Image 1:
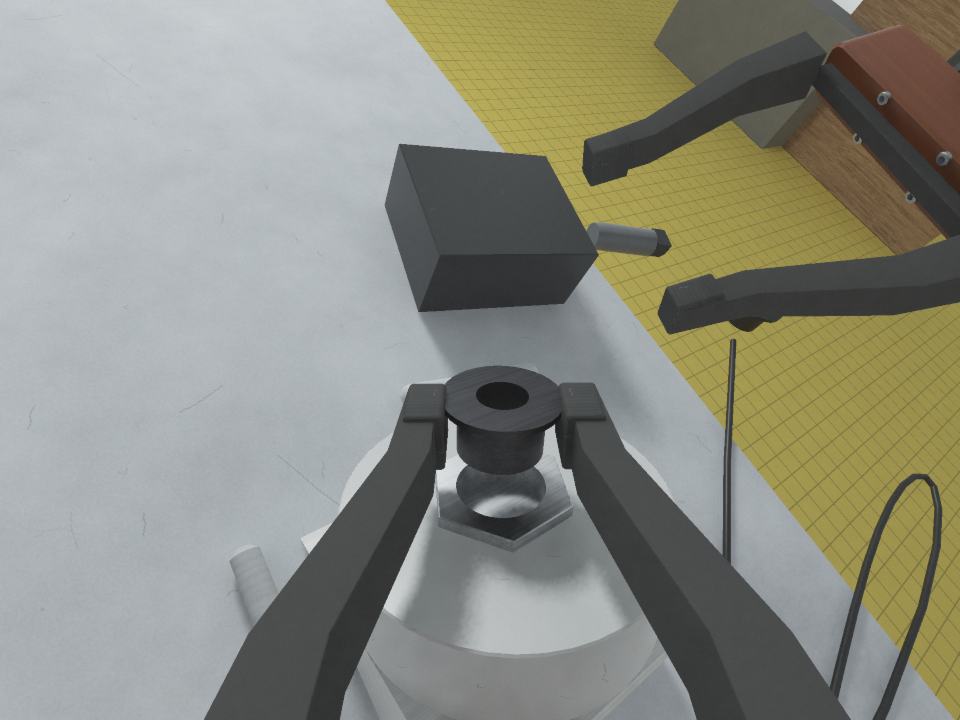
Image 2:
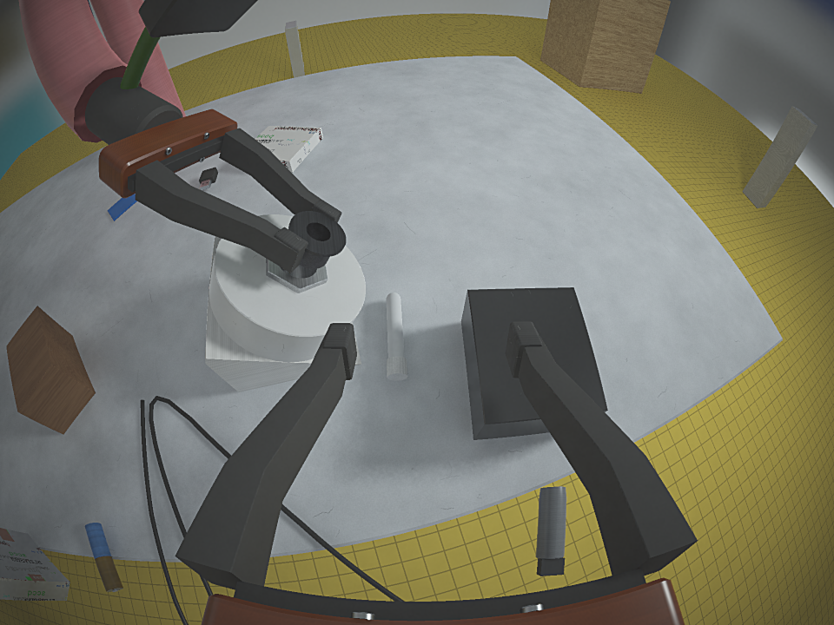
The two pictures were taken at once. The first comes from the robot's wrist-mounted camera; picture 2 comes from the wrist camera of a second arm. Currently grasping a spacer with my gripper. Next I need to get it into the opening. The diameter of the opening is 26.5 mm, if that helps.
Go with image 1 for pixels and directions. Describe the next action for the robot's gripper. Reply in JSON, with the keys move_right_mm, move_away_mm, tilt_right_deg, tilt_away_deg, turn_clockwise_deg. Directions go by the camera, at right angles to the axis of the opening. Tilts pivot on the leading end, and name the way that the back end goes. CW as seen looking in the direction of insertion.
{"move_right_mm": 0.7, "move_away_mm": -4.0, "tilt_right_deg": -1, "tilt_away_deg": -1, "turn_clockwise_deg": 0}
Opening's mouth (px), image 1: (500, 484)
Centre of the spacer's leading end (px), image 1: (499, 446)
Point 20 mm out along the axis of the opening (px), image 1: (502, 429)
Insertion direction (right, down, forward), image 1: [-0.01, 0.87, 0.50]
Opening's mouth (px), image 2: (297, 261)
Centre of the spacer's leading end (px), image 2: (308, 252)
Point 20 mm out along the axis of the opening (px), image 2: (307, 238)
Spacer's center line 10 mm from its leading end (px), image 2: (314, 240)
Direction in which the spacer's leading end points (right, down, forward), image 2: [-0.52, 0.55, 0.65]
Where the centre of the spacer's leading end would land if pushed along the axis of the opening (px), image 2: (303, 264)
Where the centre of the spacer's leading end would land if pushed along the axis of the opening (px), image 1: (498, 475)
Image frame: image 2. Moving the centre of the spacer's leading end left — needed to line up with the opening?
Yes
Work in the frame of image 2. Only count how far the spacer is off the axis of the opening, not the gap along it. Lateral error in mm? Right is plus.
4.0 mm
